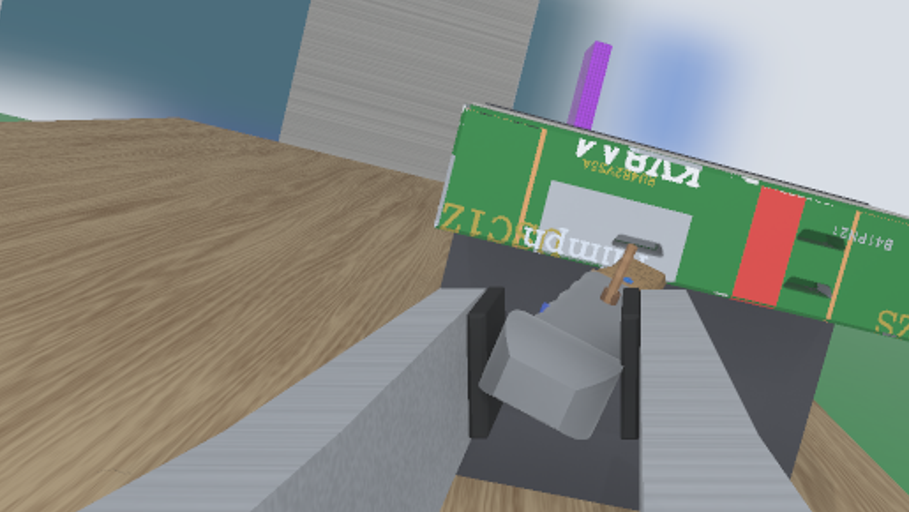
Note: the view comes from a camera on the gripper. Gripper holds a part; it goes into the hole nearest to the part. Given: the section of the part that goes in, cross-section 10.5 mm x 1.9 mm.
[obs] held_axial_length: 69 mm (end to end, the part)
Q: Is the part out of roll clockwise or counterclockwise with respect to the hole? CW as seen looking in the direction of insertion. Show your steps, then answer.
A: Across its leading end, its midline runs from (622, 257) to (665, 279)
Matched to the hole, that would run from (620, 261) to (667, 275)
So it's rolled about 10° clockwise
Answer: Clockwise

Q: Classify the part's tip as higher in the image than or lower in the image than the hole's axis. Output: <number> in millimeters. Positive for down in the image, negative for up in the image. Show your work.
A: Leading end at (643, 268), hole at (638, 245)
Gap along the axis ≈ 13.6 mm
Pushed straight in, it lands at (636, 256)
Its miss has a component of 10.4 px down in the image
Scale that way ≈ 4.63 px/mm
Offset = 10.4 / 4.63 = 2.2 mm
Answer: 2.2

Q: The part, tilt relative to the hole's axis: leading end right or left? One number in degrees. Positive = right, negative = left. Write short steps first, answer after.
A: Leading end at (643, 268)
50 mm back along its center line: (577, 343)
If it were straight, that would be at (688, 338)
The difference has a component of 109.2 px left
At about 7.37 px/mm, that's 109.2 / 7.37 = 14.8 mm
Its tail end leans asin(14.8 / 50) = 17° that way, so its leading end points right
Answer: 17

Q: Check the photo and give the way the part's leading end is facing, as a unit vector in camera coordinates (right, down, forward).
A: [0.18, -0.12, 0.98]

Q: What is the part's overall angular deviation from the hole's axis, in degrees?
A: 17°

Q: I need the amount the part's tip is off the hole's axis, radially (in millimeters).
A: 2.3 mm
